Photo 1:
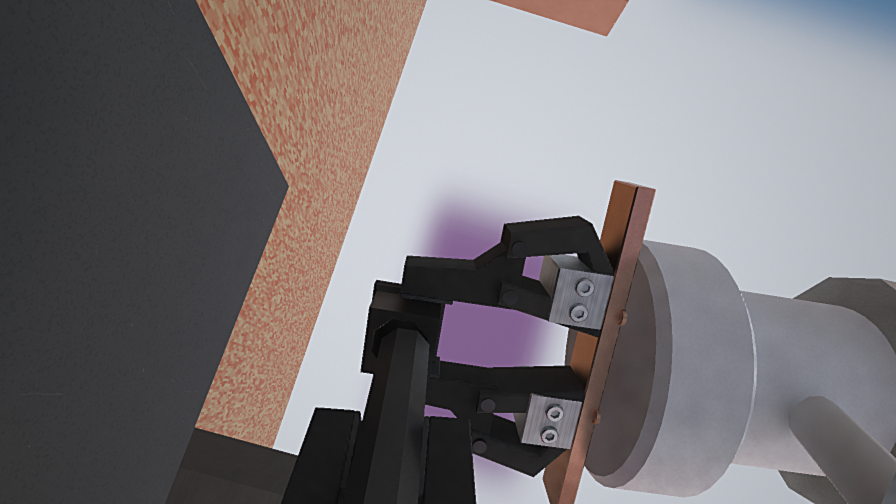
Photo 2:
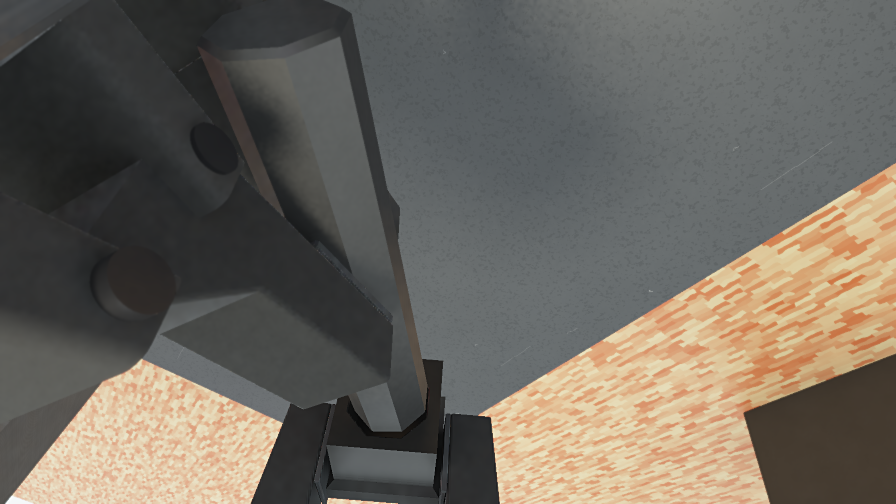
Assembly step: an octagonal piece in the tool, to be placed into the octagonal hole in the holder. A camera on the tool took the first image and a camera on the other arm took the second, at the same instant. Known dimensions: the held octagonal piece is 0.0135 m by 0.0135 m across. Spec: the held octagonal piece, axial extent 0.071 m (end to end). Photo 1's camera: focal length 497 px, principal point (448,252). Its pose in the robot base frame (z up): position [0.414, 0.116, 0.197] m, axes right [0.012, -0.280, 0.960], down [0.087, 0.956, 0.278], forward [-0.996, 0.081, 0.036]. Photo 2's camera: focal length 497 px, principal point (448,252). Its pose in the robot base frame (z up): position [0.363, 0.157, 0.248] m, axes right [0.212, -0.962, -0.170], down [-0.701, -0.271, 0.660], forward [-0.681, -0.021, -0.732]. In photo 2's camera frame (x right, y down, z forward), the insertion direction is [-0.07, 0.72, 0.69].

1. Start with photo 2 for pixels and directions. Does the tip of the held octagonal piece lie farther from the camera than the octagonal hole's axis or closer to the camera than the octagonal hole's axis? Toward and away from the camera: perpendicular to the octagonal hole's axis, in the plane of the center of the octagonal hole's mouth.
Closer

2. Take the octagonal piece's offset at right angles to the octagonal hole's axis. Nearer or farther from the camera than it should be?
nearer

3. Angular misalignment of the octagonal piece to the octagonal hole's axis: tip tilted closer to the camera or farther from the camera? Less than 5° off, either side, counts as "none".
none

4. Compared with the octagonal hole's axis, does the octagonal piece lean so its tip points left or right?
Right
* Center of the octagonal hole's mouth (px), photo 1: (399,345)
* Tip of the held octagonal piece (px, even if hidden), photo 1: (404,348)
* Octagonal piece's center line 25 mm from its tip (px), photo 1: (395,405)
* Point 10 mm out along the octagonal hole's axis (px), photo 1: (395,360)
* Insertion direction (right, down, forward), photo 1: [0.01, -0.23, 0.97]
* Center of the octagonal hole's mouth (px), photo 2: (389,399)
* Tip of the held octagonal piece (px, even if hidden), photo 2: (392,399)
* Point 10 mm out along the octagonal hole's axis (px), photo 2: (388,371)
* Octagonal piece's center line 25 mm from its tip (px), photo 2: (367,321)
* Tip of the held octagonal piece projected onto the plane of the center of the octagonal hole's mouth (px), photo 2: (392,407)
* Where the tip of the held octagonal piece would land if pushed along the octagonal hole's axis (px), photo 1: (405,344)

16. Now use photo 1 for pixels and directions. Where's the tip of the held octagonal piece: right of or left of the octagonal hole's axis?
Right

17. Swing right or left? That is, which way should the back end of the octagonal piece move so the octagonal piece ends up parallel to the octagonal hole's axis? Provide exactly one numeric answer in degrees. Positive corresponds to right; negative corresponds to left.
-3
